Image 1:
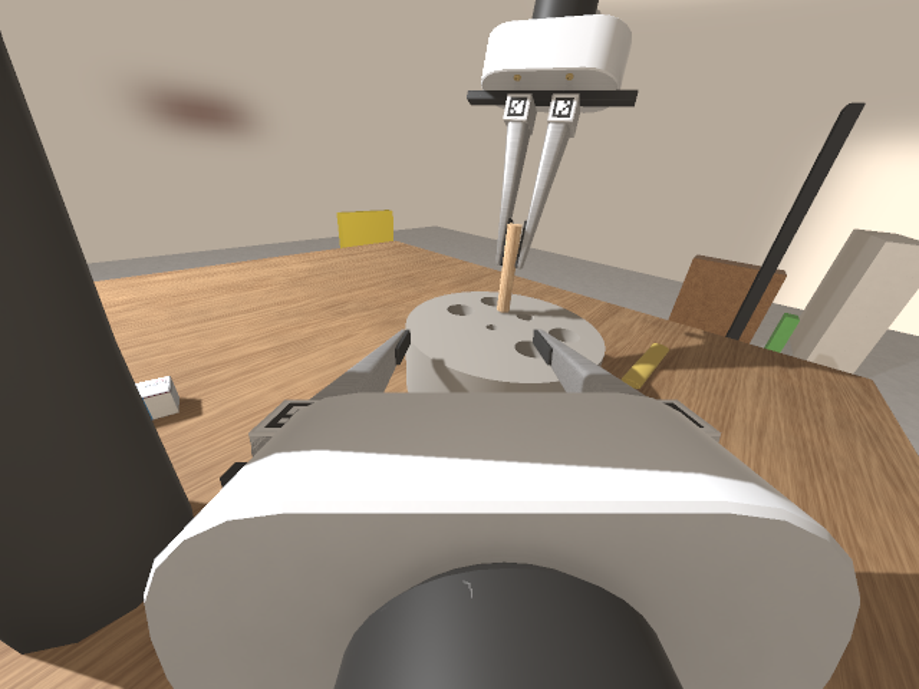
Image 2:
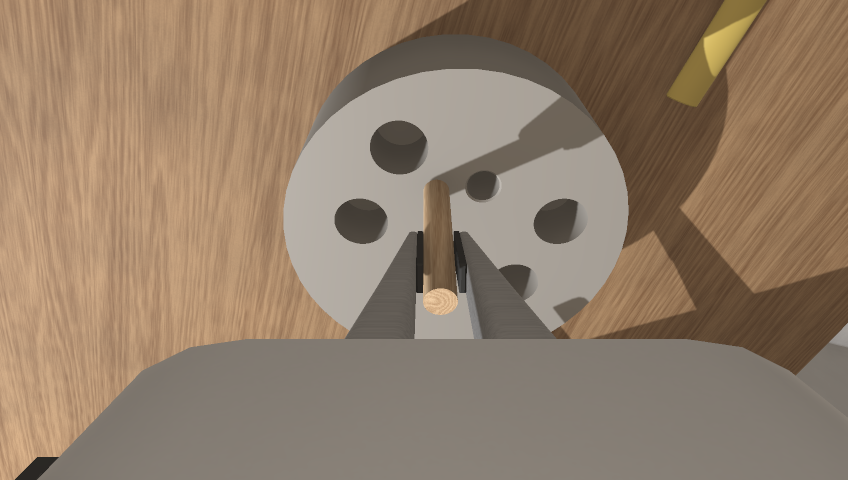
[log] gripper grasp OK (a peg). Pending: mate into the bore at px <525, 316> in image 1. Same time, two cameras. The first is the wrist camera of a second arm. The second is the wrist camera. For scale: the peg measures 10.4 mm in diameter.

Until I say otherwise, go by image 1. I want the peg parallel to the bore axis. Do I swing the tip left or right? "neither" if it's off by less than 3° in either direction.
neither

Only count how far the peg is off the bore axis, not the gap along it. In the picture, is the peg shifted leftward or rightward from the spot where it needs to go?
It's shifted leftward.

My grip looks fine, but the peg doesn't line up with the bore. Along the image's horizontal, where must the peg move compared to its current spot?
To the right of it.

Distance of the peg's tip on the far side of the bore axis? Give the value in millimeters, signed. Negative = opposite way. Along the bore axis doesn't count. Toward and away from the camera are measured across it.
3
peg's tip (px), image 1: (503, 309)
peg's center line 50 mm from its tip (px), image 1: (511, 249)
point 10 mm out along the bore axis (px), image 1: (527, 305)
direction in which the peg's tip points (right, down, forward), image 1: [-0.07, 0.88, 0.46]
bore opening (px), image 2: (483, 186)
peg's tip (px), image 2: (436, 191)
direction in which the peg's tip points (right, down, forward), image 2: [0.00, -0.56, 0.83]
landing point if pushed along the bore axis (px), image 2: (436, 188)
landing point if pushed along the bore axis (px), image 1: (502, 311)

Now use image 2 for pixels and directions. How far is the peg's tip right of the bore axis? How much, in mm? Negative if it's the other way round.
-19
